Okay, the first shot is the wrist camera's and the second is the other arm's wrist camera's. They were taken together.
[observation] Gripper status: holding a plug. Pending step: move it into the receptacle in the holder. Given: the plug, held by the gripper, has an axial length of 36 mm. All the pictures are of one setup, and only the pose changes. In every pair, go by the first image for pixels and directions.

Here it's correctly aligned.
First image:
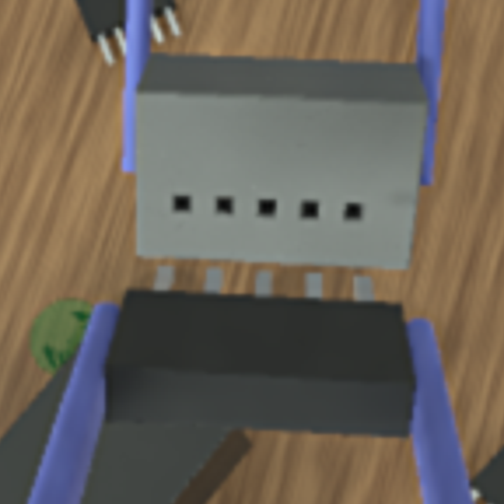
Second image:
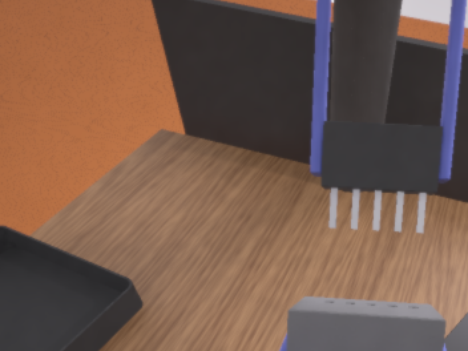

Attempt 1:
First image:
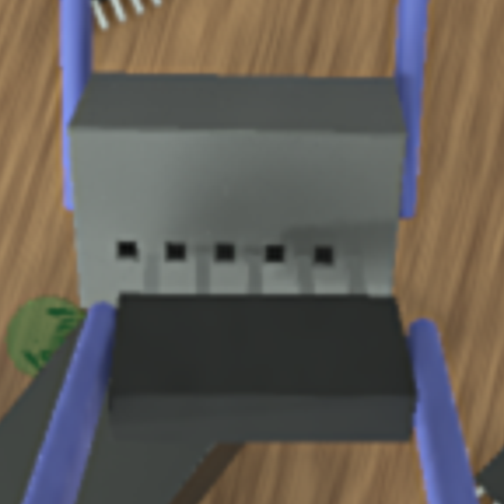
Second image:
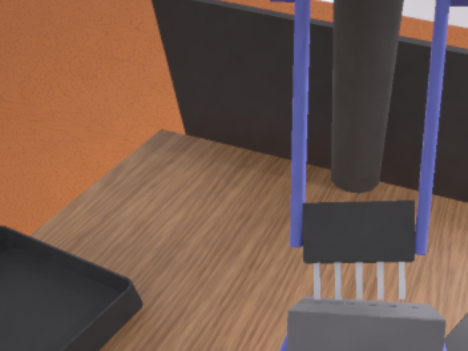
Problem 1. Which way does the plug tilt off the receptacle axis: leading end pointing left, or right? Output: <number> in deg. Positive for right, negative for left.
-5

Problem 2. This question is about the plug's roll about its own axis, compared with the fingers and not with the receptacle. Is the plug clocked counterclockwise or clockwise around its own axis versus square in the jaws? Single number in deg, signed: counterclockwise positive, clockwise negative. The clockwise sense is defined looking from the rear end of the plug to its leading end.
0

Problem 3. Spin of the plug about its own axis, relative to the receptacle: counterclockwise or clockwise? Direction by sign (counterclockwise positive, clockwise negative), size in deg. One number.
-1

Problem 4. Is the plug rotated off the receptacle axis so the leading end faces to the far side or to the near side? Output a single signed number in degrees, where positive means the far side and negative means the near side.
-6
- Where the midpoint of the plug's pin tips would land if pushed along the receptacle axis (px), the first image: (252, 255)
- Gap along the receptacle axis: 2 mm

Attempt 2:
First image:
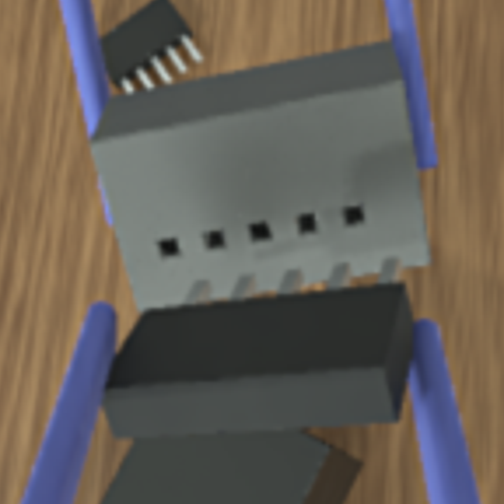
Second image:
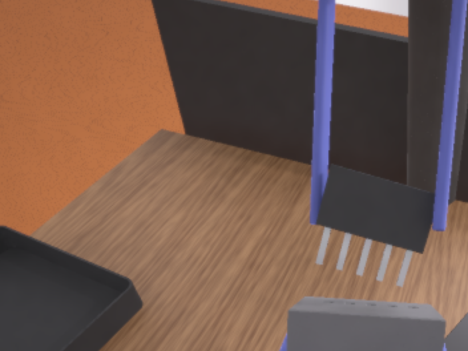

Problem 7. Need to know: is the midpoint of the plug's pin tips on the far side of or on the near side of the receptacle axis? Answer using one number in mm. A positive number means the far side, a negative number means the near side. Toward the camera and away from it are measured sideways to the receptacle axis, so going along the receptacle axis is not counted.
2

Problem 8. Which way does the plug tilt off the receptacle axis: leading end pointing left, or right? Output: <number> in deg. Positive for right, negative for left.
12

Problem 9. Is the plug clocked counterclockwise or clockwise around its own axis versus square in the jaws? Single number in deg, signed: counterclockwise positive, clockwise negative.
17

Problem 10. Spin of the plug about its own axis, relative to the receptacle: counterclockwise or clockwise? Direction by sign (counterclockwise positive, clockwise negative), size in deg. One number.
3

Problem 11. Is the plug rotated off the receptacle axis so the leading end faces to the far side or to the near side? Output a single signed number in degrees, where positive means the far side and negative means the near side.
-2
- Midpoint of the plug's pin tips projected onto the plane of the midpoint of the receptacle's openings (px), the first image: (295, 246)
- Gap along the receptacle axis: 11 mm

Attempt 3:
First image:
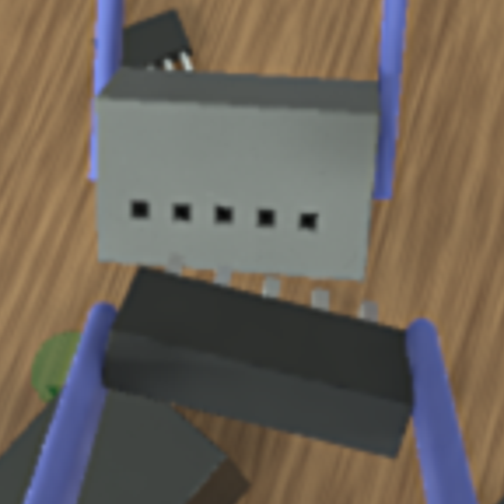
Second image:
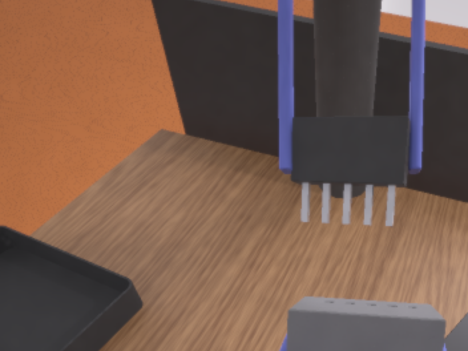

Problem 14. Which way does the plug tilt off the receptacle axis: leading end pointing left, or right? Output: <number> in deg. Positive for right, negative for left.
0

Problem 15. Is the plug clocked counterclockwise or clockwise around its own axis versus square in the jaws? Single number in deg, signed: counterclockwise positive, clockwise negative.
-10

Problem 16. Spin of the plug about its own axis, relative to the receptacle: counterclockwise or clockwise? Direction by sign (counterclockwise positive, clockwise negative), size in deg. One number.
-10

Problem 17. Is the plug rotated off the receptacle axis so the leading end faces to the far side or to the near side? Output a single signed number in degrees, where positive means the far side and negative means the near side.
0
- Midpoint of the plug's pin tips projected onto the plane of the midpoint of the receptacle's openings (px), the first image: (282, 220)
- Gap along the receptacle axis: 29 mm

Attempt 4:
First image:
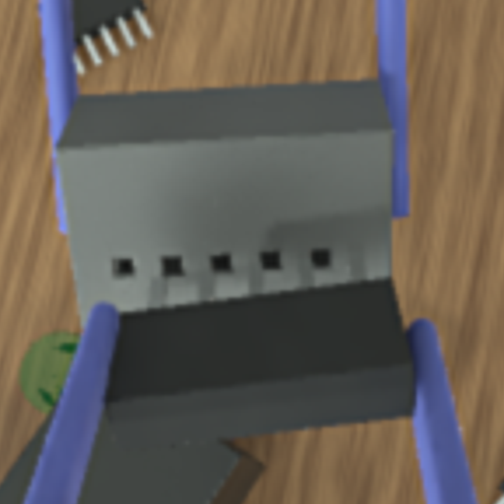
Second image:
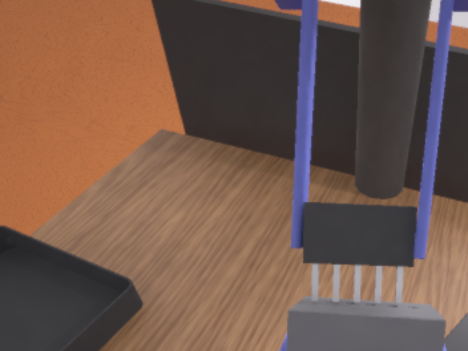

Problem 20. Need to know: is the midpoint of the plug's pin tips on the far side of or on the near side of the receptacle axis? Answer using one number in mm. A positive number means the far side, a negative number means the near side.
1

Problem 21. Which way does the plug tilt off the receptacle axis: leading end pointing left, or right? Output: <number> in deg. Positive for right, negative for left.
-2

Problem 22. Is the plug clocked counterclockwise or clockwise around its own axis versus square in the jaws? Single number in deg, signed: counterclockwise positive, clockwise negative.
11

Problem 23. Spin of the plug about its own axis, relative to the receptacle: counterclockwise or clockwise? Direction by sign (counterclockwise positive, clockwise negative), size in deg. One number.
5

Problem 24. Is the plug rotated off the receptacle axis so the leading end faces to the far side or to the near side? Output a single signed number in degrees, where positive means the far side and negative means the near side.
-2
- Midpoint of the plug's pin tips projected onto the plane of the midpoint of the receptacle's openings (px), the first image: (256, 269)
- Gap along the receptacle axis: 1 mm
